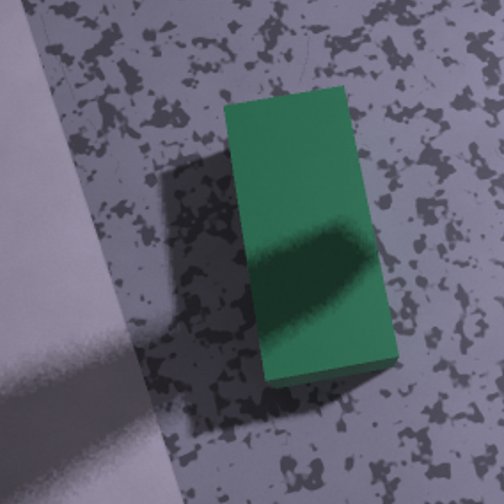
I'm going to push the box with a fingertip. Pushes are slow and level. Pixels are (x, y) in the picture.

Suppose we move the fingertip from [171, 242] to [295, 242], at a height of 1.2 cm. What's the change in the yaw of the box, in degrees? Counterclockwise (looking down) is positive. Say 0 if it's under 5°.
0

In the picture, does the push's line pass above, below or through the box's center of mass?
Through it

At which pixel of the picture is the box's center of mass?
[309, 239]

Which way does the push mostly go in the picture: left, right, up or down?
right
